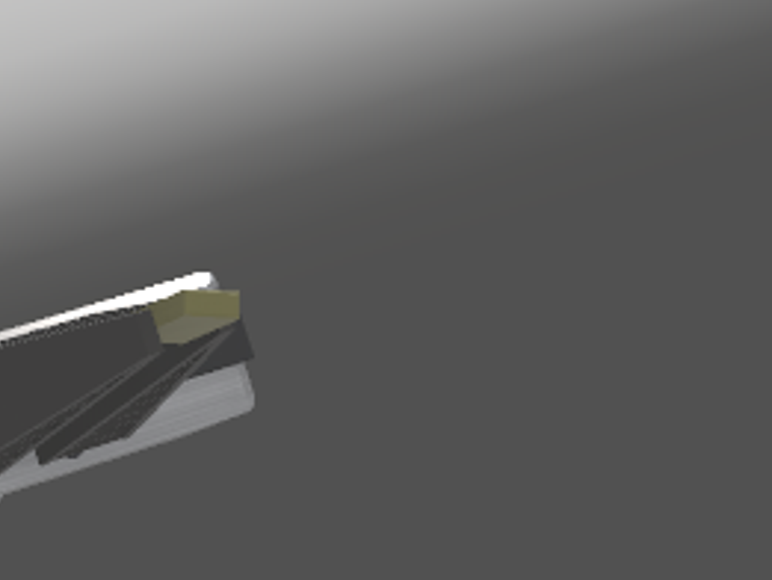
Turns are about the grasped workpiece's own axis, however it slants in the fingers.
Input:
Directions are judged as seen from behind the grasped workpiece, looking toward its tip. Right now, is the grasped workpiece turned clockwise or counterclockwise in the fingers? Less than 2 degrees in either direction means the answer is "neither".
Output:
Counterclockwise
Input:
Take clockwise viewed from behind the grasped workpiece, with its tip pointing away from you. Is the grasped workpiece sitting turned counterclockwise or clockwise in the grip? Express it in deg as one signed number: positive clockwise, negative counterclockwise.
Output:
-18.6
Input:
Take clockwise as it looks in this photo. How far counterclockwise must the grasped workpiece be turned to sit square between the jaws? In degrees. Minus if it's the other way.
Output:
18.6
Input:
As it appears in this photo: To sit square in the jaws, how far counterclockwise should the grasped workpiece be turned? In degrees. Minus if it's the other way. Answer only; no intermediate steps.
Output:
18.6
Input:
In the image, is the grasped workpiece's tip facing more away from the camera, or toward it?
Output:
Toward
